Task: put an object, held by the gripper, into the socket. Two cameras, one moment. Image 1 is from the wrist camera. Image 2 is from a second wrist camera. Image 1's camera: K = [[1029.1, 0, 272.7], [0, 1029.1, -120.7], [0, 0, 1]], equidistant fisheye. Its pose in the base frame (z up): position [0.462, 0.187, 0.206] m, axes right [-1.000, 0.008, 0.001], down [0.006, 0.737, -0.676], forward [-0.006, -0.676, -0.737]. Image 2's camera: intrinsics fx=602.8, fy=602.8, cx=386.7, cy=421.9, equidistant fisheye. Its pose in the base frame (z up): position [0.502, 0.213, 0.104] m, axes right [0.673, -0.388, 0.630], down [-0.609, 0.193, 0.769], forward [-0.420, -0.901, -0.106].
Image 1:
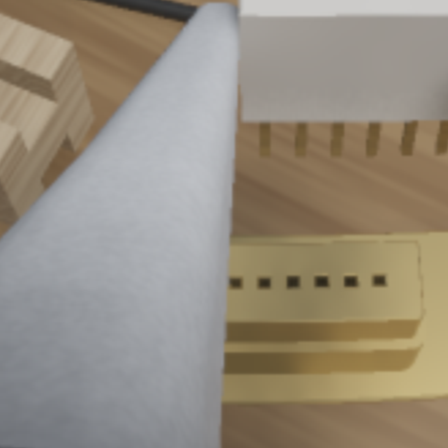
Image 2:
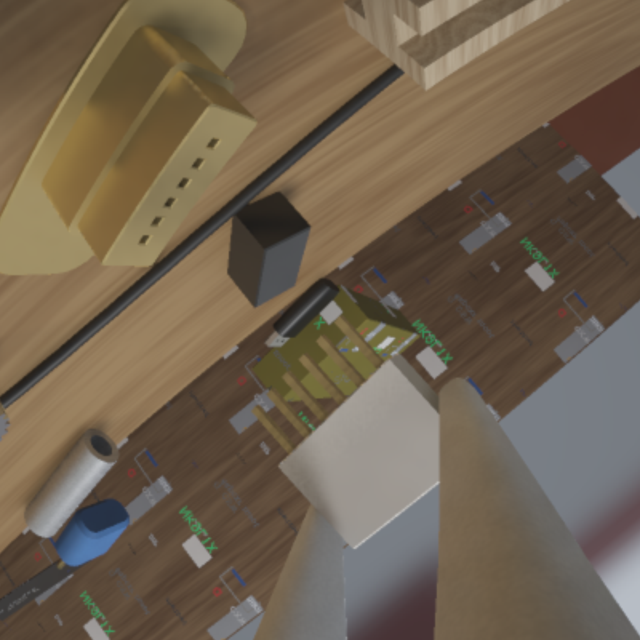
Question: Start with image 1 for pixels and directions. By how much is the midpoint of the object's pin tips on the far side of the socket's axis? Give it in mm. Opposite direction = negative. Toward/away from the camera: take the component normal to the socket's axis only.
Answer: 5.1

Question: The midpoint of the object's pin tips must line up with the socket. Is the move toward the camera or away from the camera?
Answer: Toward

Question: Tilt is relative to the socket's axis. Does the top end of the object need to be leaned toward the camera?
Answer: Yes
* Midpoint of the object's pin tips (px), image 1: [353, 152]
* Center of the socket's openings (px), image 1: [307, 281]
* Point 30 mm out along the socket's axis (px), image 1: [313, 214]
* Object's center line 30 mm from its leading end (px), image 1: [368, 14]
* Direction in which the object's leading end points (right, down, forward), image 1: [0.00, 0.76, 0.65]
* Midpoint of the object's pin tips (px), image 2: [294, 365]
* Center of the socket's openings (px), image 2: [177, 193]
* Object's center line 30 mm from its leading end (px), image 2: [402, 485]
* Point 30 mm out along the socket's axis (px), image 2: [260, 298]
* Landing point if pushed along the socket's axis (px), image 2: [176, 215]
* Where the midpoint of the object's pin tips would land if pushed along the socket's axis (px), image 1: [337, 258]
